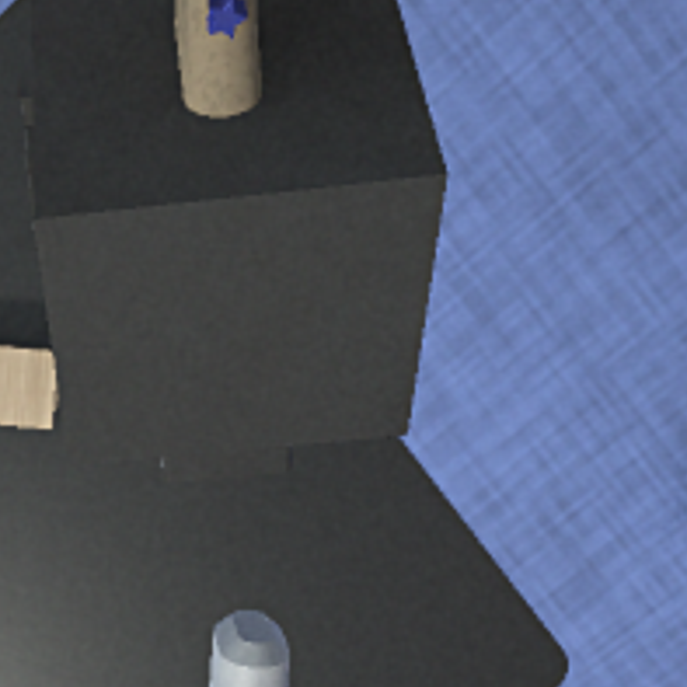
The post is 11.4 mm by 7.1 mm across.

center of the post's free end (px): (252, 625)
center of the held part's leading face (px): (220, 415)
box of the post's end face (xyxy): [232, 609, 273, 643]
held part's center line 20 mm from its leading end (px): (218, 228)
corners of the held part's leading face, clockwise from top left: (152, 361), (274, 349), (293, 474), (162, 486)
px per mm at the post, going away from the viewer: 4.3
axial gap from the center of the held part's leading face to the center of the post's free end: 0.021 m
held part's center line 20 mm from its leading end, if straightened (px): (236, 179)
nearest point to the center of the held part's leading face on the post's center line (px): (271, 416)
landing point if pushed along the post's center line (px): (205, 625)

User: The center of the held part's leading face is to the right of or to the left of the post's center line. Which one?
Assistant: left

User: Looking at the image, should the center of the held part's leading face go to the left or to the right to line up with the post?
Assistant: right

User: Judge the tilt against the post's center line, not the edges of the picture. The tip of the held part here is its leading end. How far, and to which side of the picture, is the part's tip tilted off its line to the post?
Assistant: 3° to the right

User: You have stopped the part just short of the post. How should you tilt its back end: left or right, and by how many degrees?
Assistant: Right, 3°

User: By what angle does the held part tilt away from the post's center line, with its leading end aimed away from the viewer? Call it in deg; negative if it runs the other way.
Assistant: 29

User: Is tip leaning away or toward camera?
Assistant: away

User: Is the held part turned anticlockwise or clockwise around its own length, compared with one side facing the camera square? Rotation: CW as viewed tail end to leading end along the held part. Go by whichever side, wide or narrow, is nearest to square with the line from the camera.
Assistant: anticlockwise
